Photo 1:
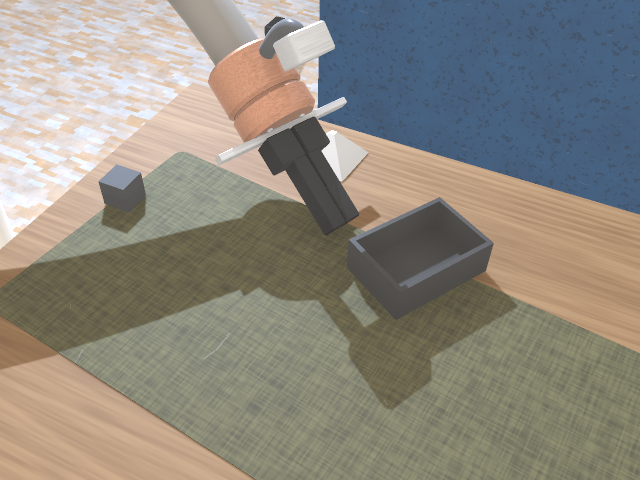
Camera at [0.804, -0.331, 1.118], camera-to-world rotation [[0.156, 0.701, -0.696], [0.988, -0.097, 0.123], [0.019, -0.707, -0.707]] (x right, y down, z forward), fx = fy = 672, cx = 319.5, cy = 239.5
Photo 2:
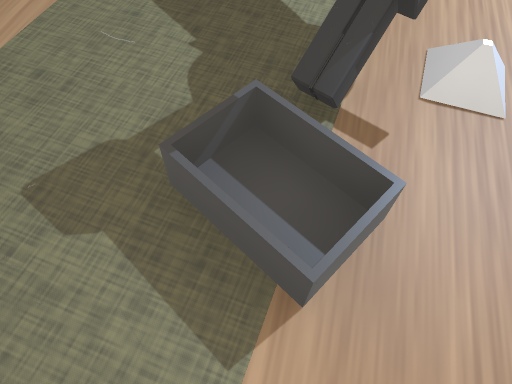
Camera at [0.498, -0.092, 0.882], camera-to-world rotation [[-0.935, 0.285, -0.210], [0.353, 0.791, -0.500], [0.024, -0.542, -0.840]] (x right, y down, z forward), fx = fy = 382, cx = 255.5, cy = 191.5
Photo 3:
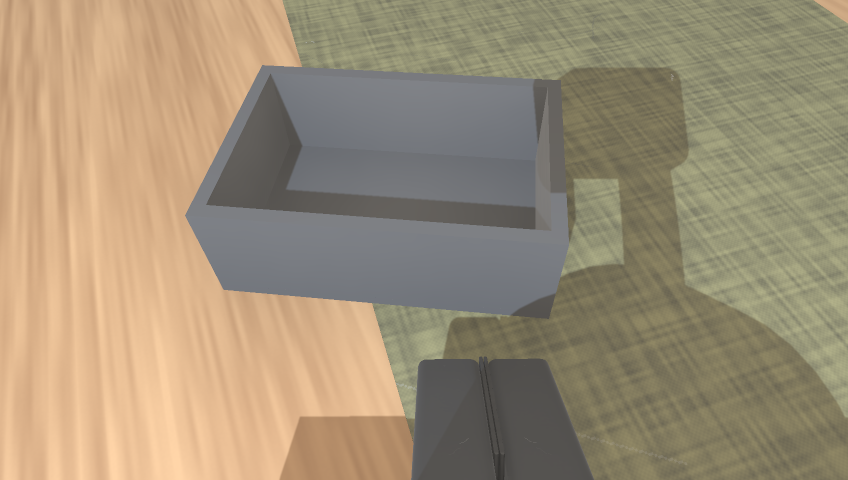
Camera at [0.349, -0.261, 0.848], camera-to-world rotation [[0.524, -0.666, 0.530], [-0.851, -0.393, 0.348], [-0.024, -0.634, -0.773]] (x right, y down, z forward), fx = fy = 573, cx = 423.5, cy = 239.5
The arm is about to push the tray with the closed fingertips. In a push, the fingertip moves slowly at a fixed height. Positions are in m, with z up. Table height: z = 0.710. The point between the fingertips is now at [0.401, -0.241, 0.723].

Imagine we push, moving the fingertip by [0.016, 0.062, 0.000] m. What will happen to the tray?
It slides, and turns clockwise by about 15° (seen from above).

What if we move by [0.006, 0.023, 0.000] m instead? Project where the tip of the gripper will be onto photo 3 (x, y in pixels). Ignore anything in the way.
[410, 335]

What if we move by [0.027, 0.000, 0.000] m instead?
[531, 314]

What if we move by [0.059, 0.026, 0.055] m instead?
[514, 29]

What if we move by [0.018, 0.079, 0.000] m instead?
[273, 217]
